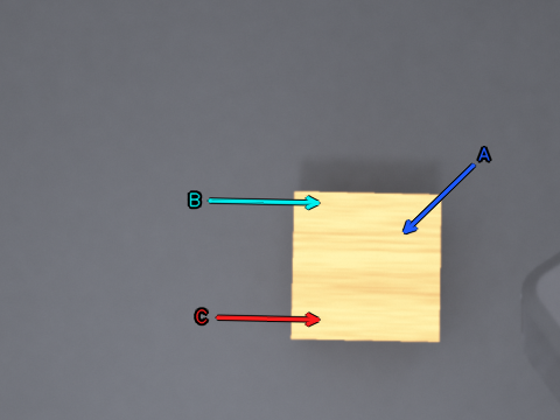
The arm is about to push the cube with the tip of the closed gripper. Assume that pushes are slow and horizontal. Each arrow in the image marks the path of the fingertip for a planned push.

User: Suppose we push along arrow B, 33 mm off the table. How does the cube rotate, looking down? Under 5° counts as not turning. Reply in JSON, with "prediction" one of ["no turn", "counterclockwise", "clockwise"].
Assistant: {"prediction": "clockwise"}
